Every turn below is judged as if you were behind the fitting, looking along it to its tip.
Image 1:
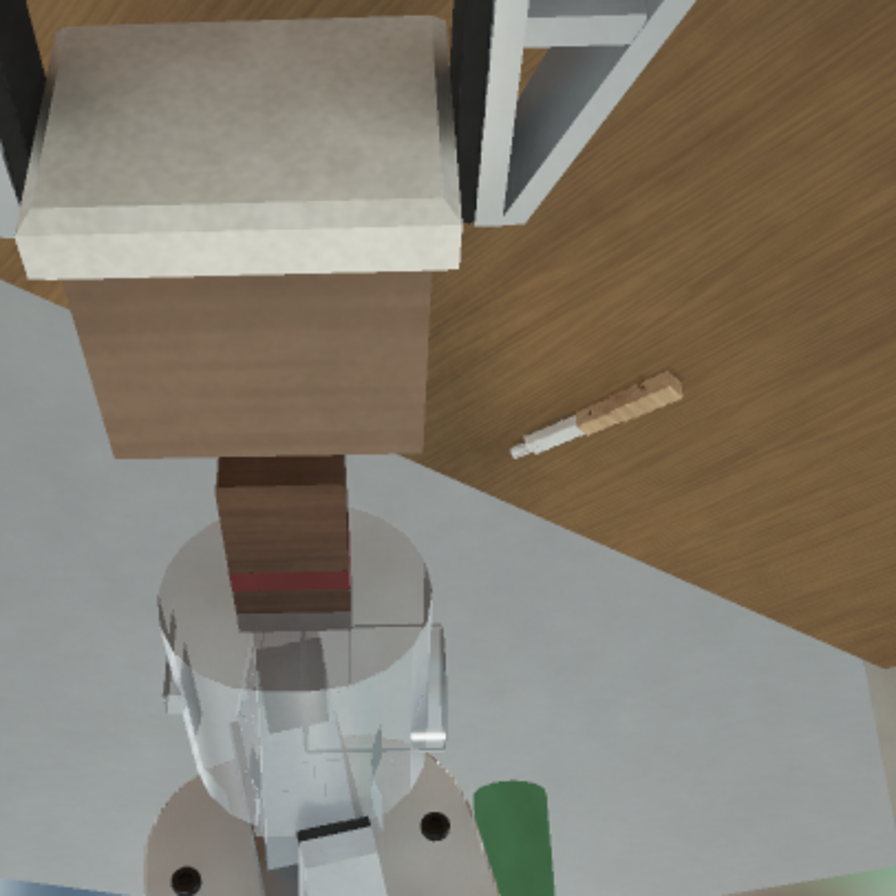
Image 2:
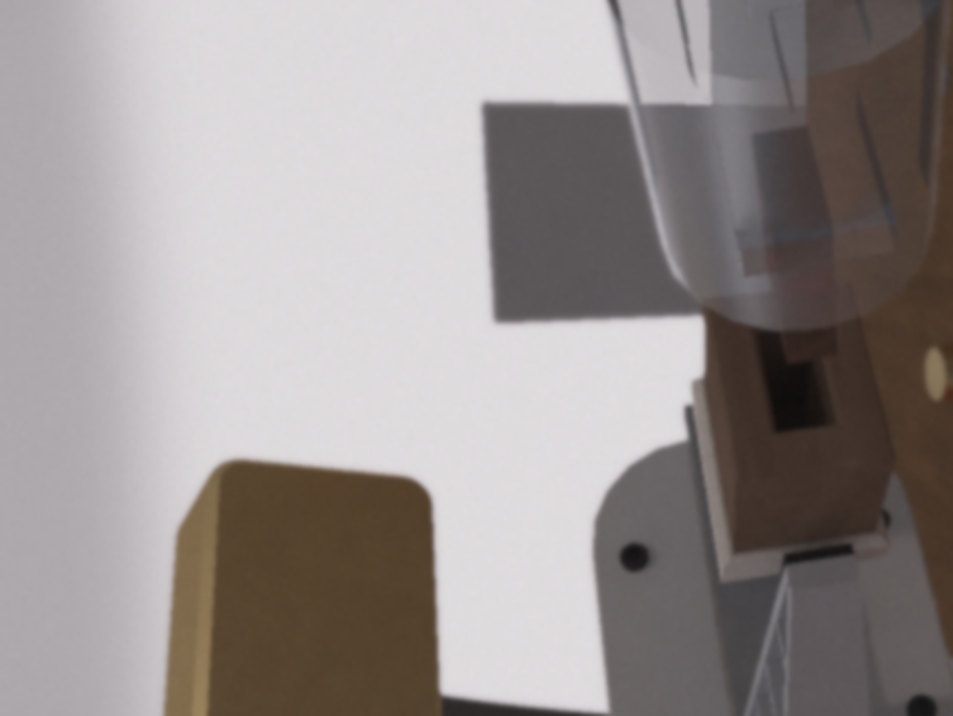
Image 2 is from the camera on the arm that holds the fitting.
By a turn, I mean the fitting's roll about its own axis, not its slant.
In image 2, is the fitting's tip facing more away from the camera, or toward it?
Away

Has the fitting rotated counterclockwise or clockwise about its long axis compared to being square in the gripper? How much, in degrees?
Counterclockwise, 12.9 degrees

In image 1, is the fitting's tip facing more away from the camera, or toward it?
Toward
